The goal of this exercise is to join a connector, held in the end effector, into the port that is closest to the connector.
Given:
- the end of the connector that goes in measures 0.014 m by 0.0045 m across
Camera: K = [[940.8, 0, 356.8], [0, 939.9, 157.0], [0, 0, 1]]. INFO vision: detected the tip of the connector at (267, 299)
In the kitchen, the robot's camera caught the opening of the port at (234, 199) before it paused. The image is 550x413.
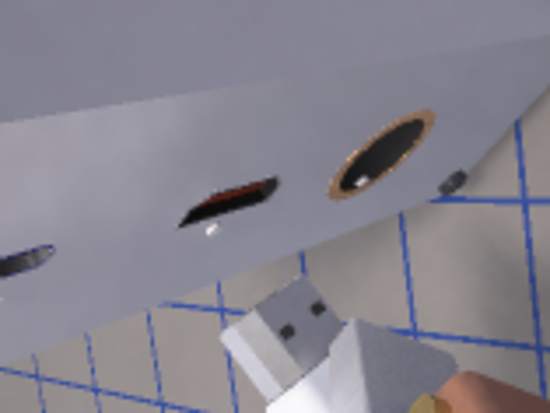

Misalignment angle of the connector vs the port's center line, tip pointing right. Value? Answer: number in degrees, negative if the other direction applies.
-2

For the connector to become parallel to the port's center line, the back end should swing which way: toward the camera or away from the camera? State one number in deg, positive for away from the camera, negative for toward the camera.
-11

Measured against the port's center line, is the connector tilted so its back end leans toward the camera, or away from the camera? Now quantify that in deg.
away, 11°

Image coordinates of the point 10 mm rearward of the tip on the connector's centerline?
(323, 371)

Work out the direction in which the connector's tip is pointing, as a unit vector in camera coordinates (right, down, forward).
[-0.63, -0.77, 0.11]

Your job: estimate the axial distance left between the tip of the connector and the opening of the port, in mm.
11.5 mm

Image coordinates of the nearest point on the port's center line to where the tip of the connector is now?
(293, 277)

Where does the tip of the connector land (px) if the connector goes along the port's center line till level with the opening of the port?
(209, 220)
